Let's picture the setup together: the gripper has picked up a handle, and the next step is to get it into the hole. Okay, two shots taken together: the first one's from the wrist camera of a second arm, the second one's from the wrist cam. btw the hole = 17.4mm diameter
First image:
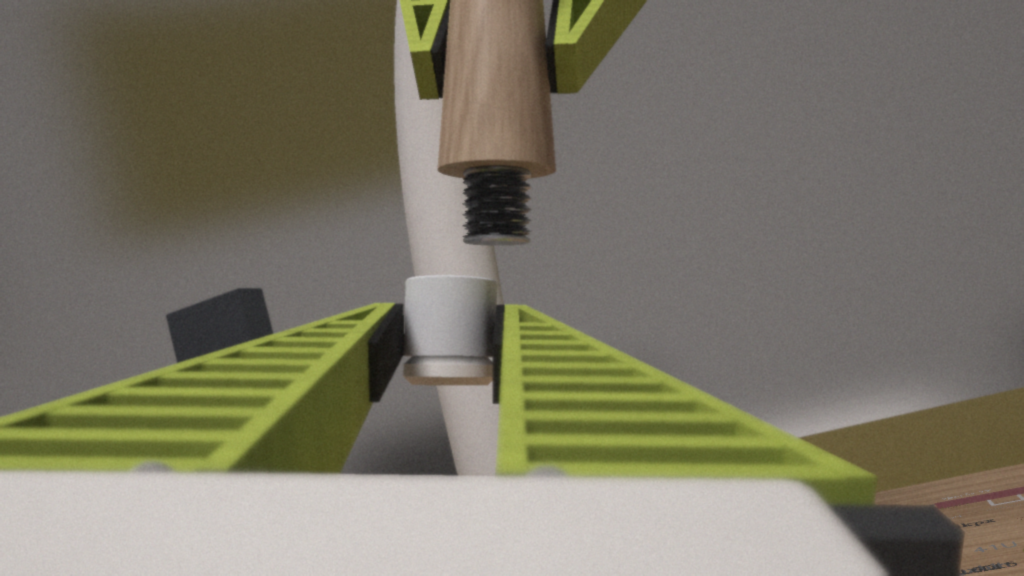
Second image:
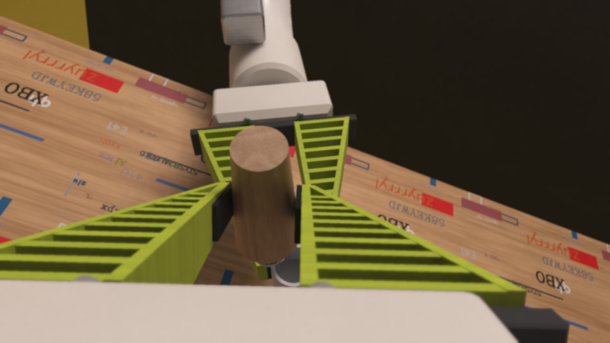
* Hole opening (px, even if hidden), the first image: (451, 280)
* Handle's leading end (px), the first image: (496, 243)
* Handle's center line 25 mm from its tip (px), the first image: (496, 133)
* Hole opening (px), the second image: (293, 264)
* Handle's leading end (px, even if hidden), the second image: (269, 251)
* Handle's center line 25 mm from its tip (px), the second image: (266, 223)
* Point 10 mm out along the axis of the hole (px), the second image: (293, 256)
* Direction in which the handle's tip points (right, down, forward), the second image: [-0.02, 0.59, 0.81]
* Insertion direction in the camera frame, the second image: [-0.02, 0.51, 0.86]
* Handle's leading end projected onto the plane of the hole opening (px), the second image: (270, 257)
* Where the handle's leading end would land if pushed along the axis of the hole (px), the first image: (496, 278)
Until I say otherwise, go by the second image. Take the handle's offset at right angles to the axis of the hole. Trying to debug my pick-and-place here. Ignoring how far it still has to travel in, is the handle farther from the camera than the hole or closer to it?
Farther
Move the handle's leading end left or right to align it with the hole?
Right
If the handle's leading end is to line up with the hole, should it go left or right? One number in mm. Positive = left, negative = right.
-11
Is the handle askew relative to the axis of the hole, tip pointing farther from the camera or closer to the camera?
Closer
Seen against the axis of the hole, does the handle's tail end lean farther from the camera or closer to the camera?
Farther
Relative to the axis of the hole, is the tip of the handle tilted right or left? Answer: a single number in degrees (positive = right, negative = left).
0
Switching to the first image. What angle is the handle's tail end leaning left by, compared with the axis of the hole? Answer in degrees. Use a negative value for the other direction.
1
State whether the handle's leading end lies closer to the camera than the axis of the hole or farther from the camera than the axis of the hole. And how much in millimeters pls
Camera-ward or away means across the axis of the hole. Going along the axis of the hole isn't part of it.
5 mm closer
